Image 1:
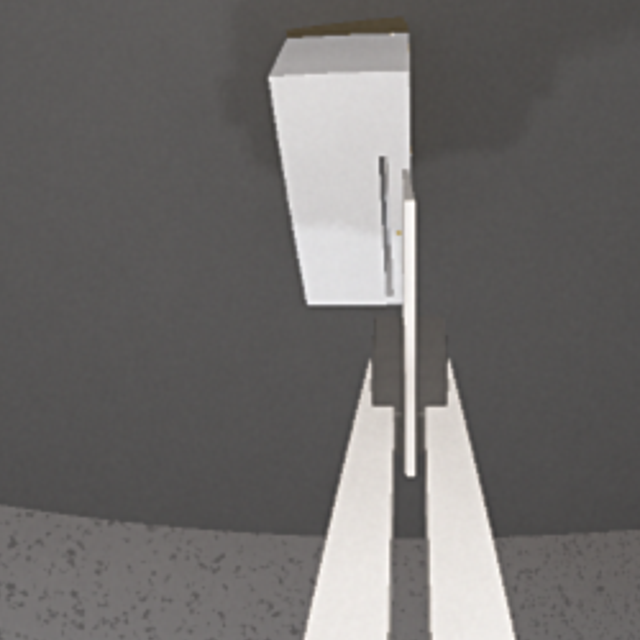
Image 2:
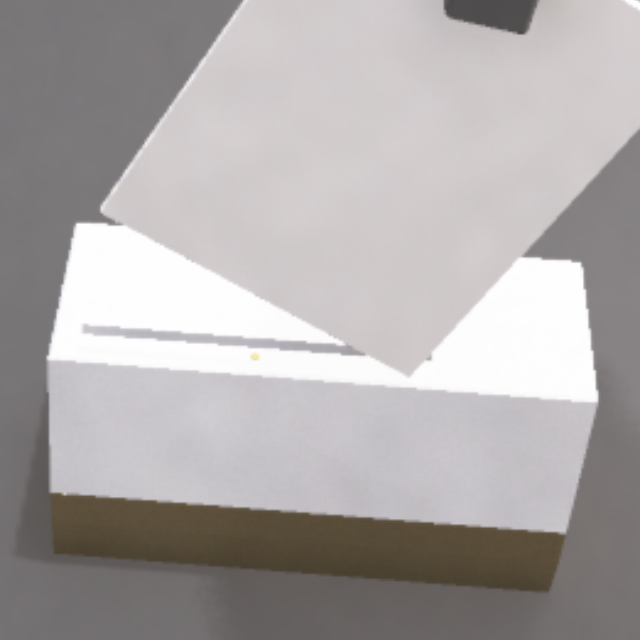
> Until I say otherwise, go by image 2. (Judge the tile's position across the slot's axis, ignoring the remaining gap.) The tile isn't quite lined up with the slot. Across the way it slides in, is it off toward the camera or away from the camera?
toward
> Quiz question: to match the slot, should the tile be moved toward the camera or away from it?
Away from it
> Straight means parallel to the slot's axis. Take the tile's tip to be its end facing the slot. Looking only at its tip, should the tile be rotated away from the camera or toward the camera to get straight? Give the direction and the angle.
Toward the camera, 2°
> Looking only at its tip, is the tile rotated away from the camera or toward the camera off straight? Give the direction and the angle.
Away from the camera, 2°
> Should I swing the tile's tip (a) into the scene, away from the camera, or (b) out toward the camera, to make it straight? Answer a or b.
b
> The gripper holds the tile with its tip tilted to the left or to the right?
The tip is tilted to the left.
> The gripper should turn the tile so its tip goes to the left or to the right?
So the tip goes to the right.
